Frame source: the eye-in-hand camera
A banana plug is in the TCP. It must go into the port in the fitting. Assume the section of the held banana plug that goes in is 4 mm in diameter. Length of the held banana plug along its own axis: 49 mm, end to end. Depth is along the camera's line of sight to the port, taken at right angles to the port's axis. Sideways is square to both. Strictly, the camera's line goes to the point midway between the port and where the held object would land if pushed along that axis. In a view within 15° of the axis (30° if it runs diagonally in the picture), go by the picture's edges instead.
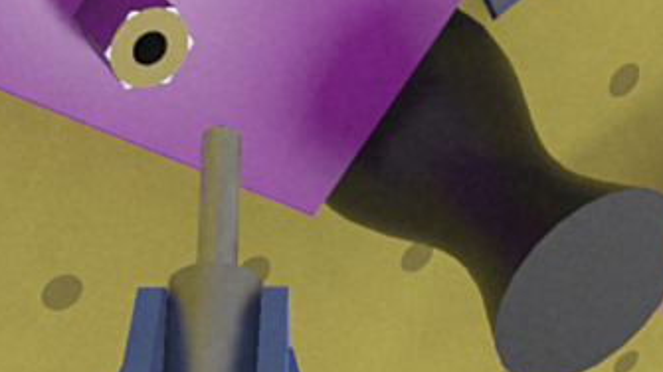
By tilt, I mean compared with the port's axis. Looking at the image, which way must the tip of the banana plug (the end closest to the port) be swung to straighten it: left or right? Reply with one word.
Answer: left
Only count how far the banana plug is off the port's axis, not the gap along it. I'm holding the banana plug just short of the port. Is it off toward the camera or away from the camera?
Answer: It's off away from the camera.
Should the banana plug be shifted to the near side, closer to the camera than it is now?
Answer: Yes
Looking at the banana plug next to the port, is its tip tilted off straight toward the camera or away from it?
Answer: Its tip is tilted off toward the camera.
